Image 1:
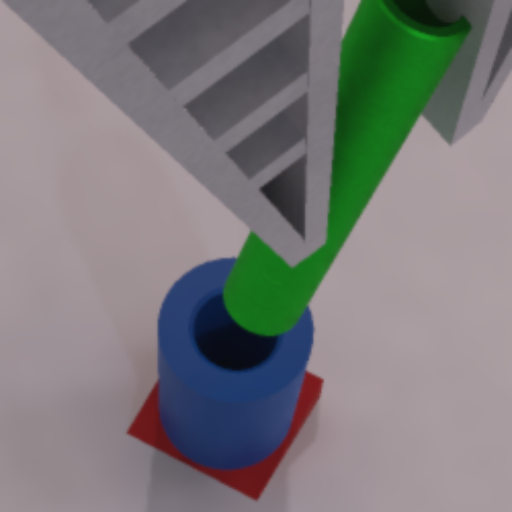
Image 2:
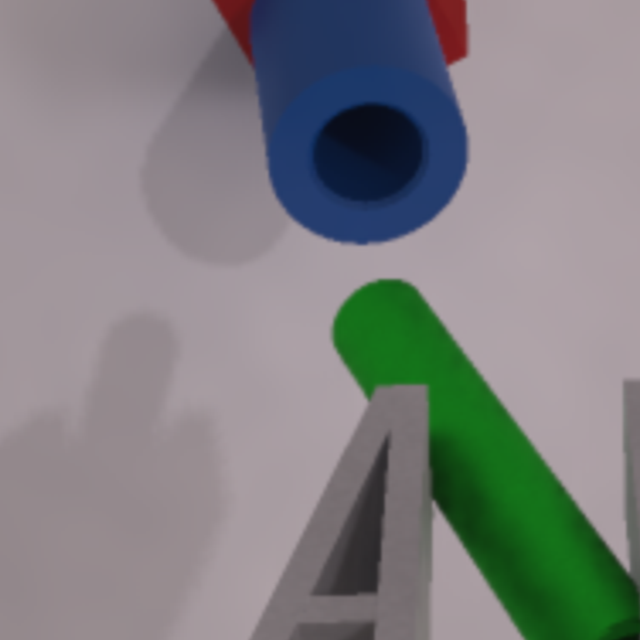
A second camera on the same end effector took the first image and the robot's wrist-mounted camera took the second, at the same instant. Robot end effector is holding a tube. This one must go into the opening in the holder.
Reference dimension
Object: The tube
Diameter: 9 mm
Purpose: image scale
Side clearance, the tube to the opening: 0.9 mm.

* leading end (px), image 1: [262, 299]
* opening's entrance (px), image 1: [236, 328]
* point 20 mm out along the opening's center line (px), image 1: [245, 260]
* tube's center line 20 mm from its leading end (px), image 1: [319, 193]
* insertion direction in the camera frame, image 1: [-0.13, 0.30, 0.95]
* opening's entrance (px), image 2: [368, 156]
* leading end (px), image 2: [379, 323]
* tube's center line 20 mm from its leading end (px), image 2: [469, 452]
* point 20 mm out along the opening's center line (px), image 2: [393, 266]
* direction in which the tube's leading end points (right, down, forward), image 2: [-0.40, -0.33, 0.86]
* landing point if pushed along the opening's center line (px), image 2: [355, 204]
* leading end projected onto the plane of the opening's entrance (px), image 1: [251, 366]
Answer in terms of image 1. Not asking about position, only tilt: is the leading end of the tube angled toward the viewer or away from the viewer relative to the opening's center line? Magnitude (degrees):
10.2° toward
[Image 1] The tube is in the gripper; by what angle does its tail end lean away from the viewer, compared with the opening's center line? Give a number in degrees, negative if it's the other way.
10.2
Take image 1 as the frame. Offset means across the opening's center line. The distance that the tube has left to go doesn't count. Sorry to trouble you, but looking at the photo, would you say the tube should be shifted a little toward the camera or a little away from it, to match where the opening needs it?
away
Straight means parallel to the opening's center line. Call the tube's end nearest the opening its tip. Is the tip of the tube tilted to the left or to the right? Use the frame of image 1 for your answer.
The tip is tilted to the left.
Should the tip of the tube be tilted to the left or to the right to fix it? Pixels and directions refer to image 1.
The tip should be tilted to the right.
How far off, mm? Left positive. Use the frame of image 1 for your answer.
-3 mm
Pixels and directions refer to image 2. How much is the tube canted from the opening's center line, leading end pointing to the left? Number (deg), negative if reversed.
14.6
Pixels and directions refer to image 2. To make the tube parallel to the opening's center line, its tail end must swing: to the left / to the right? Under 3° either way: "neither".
left
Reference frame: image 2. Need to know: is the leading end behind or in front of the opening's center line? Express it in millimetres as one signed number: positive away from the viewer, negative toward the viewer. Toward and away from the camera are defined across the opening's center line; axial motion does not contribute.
5
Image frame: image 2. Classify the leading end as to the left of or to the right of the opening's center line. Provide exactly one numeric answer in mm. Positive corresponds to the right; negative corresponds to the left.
-2
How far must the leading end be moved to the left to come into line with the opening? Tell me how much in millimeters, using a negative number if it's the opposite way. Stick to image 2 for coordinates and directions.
-2
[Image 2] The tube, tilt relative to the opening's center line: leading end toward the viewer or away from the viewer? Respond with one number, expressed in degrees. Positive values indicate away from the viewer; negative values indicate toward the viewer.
-3.0
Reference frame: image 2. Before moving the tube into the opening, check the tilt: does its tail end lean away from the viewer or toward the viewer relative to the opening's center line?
away
